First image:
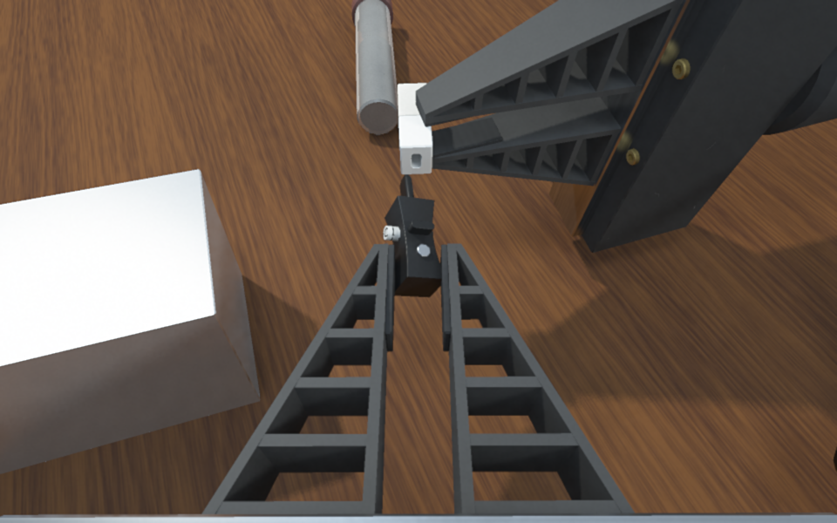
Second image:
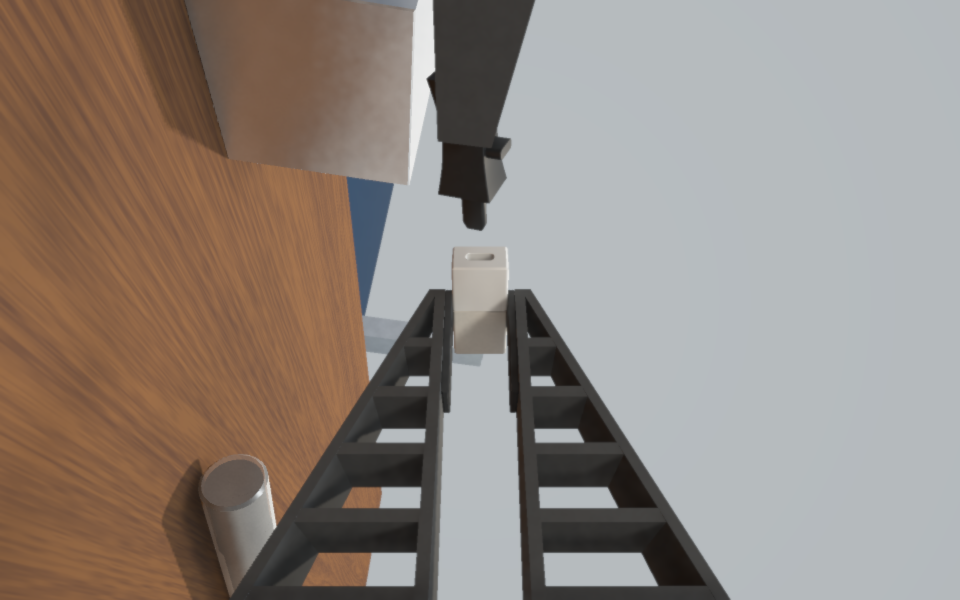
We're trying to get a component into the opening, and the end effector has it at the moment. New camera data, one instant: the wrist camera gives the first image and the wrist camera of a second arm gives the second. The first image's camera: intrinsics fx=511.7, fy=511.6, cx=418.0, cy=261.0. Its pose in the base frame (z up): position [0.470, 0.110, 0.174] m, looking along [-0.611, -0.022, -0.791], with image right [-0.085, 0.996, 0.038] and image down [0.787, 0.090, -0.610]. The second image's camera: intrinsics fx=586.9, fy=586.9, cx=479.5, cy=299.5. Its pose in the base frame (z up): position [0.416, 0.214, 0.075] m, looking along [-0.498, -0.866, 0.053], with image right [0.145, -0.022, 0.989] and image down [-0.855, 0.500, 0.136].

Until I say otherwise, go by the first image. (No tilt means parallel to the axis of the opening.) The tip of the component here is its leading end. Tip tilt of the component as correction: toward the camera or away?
As correction, the tip should be tilted 2° away from the camera.
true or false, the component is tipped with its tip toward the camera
true
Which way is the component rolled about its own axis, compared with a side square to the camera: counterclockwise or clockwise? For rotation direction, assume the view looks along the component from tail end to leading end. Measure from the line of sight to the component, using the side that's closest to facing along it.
clockwise
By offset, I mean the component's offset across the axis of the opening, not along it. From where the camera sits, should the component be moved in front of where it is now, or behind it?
in front
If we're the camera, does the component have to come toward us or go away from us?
toward us
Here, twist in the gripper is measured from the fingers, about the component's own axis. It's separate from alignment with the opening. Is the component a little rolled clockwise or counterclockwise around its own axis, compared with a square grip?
clockwise
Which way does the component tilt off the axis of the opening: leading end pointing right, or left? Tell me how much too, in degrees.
left, 4°
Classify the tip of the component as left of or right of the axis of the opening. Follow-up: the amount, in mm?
left, 3.3 mm
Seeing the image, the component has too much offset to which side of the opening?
The left
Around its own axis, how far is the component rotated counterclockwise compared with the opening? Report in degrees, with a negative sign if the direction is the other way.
-21
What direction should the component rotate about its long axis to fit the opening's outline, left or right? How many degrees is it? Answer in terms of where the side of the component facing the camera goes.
left, 21°
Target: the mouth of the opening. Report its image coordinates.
[416, 161]
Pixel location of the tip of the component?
[405, 178]
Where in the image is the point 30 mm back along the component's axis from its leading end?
[418, 278]
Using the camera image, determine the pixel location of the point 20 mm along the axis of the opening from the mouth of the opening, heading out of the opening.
[419, 222]
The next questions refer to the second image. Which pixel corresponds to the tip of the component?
[475, 227]
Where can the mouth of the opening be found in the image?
[480, 256]
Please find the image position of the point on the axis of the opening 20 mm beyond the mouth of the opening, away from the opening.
[480, 167]
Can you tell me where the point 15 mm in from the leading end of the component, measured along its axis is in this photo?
[471, 162]
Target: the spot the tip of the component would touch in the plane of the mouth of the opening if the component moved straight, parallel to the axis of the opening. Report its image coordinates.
[475, 248]
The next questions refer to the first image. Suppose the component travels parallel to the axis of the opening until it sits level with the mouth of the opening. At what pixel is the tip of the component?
[404, 163]
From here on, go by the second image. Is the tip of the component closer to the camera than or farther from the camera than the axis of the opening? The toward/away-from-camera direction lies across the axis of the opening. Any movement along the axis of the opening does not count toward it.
farther
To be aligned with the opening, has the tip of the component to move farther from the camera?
no
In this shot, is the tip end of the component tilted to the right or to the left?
It's tilted to the right.
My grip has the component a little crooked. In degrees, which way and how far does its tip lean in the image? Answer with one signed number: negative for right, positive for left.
-2°
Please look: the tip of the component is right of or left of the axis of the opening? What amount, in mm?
left, 1.0 mm
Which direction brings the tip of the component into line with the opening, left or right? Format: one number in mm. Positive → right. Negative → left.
+1.0
